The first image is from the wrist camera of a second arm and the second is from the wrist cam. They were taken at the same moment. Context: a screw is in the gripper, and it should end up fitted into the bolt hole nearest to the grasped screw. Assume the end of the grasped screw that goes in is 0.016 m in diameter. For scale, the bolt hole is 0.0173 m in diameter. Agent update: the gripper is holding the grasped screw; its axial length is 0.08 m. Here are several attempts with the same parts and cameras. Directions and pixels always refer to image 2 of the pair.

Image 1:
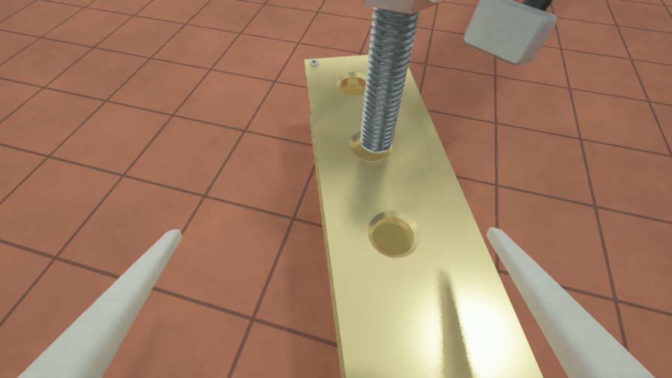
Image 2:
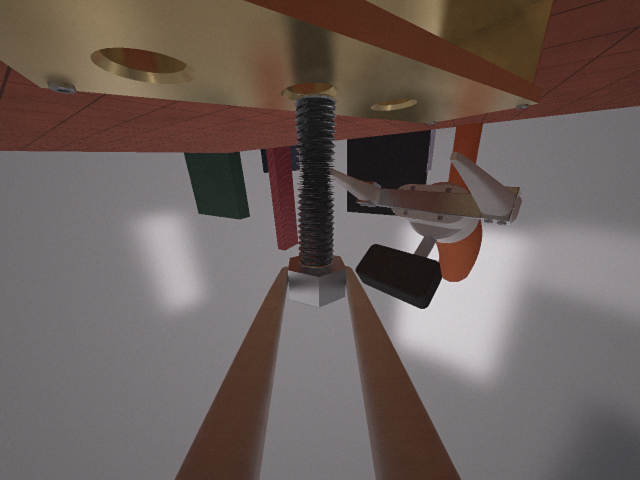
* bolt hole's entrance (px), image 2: (309, 93)

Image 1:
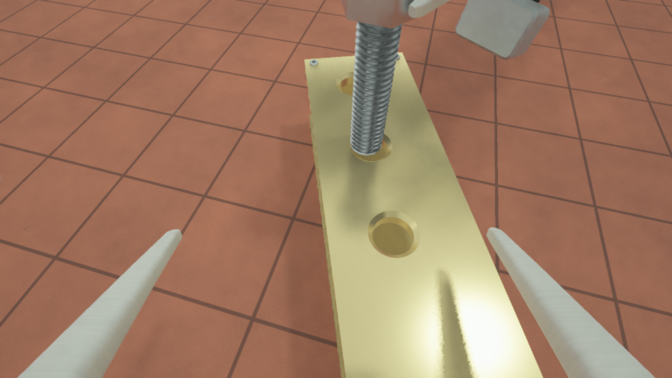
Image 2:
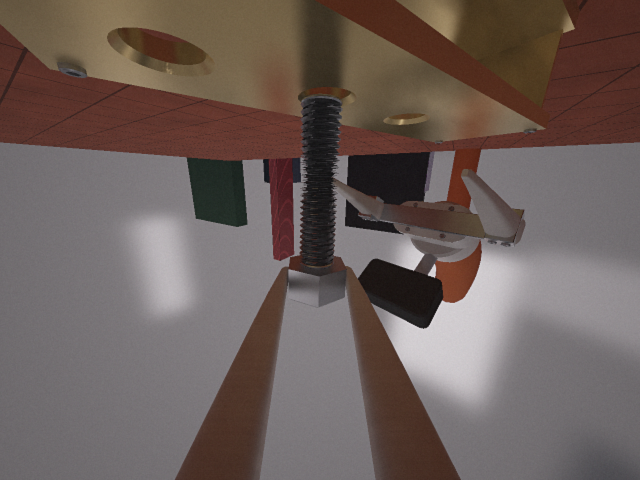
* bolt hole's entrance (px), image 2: (326, 98)

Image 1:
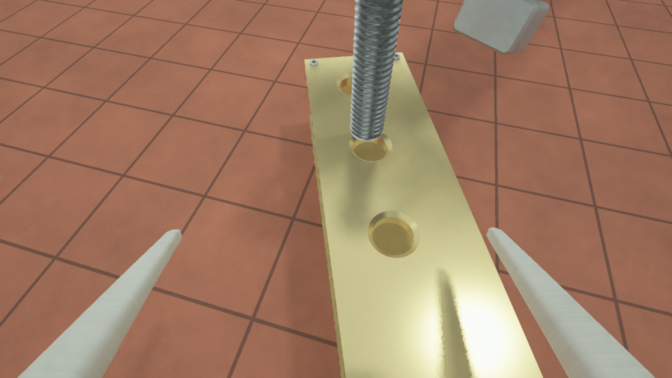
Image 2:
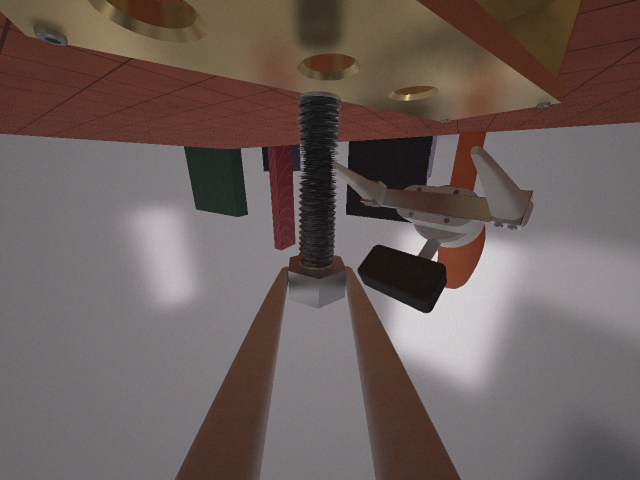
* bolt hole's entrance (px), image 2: (329, 69)

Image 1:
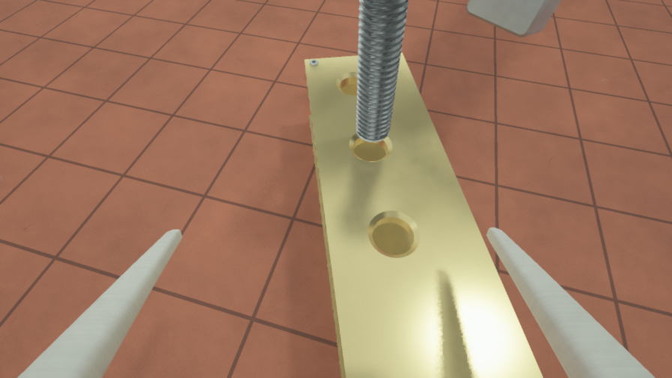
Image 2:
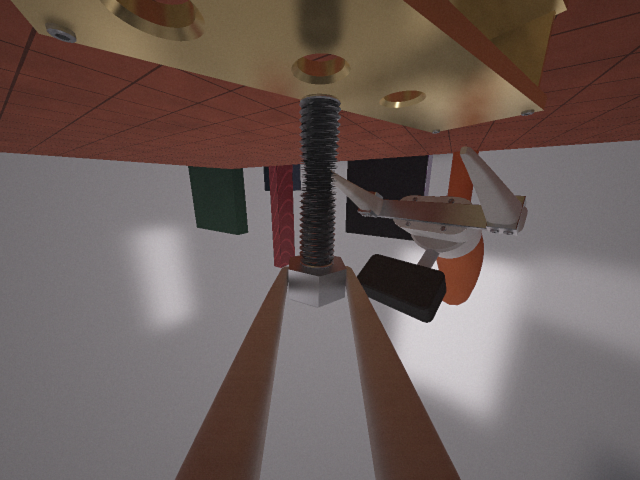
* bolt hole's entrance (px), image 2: (320, 70)

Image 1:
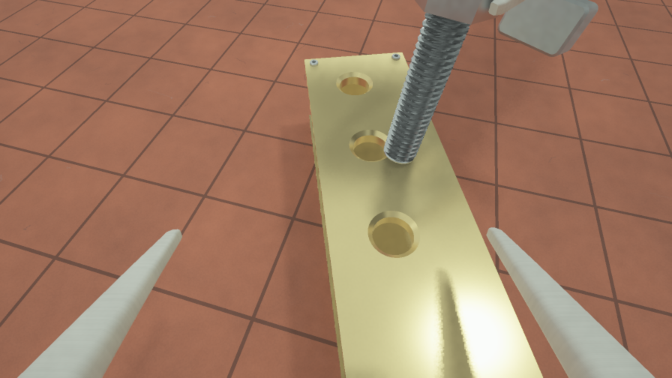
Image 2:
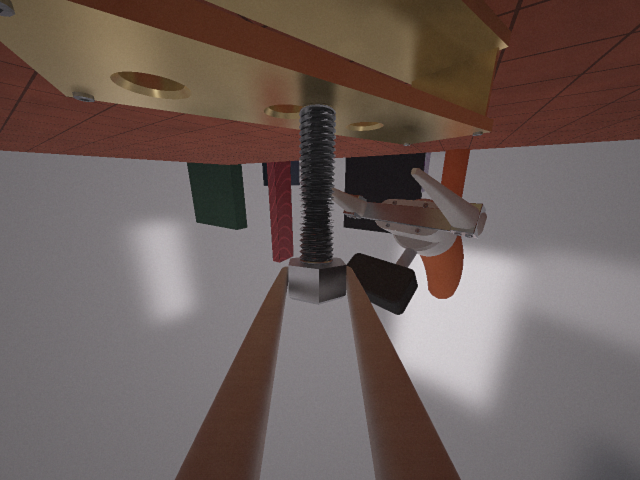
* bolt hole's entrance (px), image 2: (288, 112)
